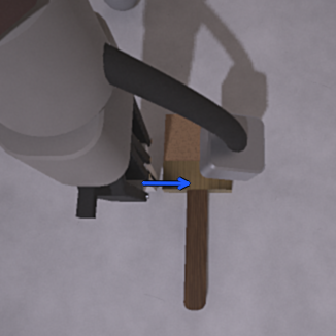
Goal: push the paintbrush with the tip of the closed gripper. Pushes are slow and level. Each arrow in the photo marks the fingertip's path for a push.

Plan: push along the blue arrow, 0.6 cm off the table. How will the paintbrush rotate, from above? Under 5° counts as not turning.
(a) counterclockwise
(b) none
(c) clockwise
b

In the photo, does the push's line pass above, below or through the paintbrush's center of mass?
Through it

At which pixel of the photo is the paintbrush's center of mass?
[197, 184]

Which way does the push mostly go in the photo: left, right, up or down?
right

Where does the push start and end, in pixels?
From [143, 183] to [187, 183]
